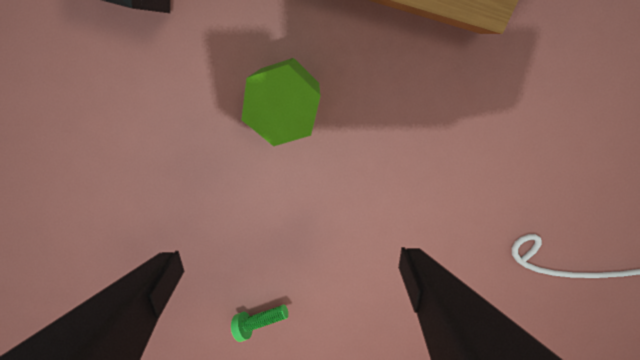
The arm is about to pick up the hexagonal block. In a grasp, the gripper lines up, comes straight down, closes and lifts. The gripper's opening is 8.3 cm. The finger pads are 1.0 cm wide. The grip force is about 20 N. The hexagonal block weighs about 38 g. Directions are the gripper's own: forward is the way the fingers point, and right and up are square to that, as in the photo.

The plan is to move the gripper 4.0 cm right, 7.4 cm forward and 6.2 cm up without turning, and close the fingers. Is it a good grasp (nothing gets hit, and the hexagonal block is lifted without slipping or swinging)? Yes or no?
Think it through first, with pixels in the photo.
Open fingertips: (291, 65) and (452, 64)
Their height above the table: 2.1 cm
Way in: a finger hits the hexagonal block at (286, 80).
Answer: No
